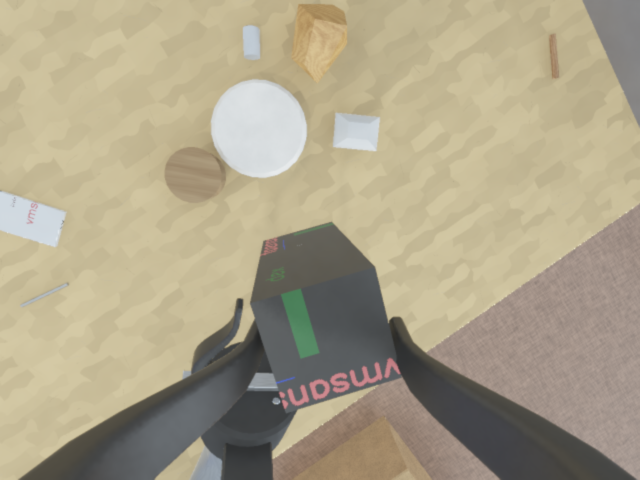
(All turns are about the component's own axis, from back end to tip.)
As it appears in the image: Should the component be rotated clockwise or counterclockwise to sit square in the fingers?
Clockwise
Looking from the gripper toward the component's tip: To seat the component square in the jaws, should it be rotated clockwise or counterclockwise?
Clockwise
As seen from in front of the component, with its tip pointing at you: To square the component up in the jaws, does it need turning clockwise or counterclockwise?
Counterclockwise
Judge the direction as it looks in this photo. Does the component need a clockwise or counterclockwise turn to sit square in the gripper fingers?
Clockwise
